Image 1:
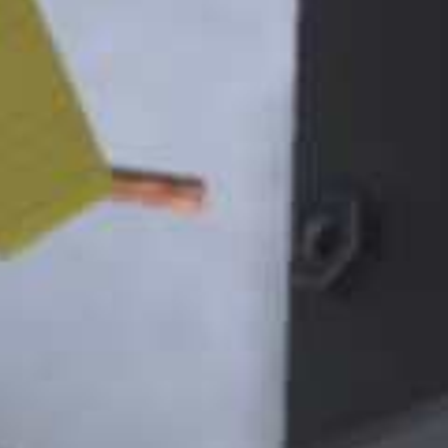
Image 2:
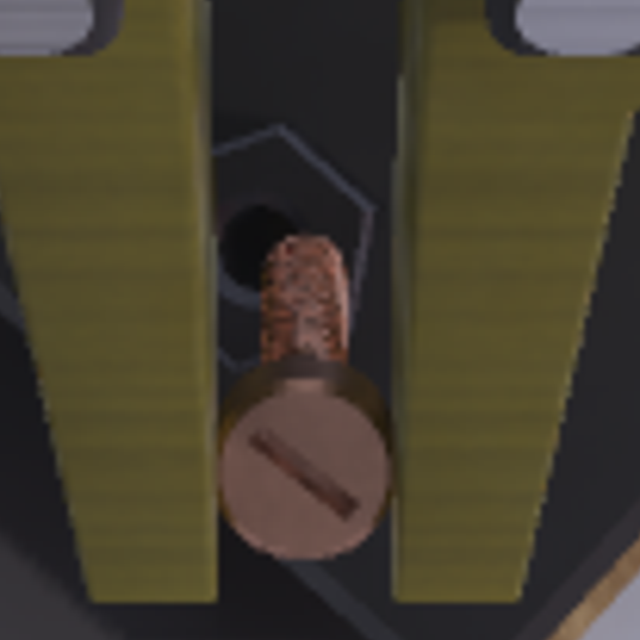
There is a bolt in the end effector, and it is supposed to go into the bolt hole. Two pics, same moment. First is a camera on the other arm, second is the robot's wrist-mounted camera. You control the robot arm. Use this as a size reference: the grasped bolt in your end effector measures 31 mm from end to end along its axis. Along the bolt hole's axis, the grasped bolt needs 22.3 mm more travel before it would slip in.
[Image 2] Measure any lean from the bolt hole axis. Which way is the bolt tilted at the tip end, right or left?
Left

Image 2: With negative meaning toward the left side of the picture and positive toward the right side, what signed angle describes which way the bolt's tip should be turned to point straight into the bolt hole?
+7.1°

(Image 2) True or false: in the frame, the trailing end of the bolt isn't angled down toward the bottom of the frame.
False

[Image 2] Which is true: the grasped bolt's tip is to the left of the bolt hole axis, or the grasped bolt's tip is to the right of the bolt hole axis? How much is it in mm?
right, 5.3 mm
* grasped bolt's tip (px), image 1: (197, 194)
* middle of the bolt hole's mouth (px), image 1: (321, 238)
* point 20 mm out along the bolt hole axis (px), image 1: (194, 181)
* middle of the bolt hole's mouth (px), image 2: (257, 249)
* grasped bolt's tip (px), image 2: (304, 273)
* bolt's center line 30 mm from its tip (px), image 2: (304, 467)
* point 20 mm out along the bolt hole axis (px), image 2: (200, 270)
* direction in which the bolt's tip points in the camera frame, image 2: [0.00, -0.46, 0.89]
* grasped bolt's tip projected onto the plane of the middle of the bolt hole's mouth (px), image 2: (358, 249)
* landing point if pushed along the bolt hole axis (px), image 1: (340, 258)
